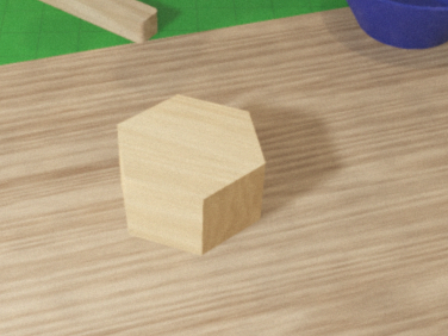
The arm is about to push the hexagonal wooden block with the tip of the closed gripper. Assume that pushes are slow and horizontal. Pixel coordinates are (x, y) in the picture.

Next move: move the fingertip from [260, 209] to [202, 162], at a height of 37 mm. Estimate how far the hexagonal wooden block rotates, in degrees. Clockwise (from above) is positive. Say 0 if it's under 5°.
0

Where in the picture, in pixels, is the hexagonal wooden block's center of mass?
[189, 172]
